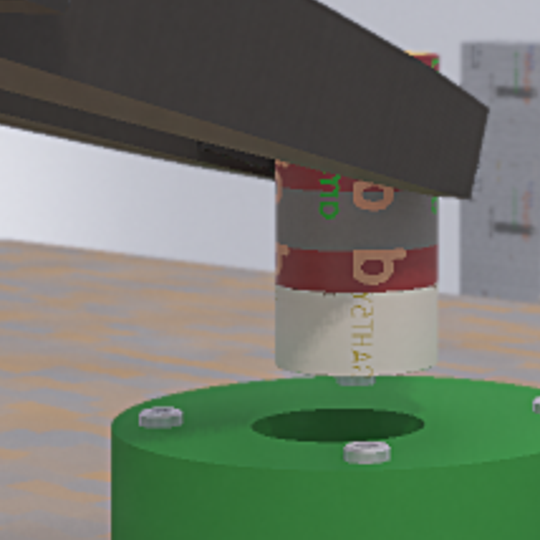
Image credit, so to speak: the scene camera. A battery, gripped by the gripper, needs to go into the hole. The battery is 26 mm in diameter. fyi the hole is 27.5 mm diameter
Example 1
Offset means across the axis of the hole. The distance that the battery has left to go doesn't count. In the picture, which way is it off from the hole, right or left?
right
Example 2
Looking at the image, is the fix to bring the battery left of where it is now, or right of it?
The fix is to bring it left.
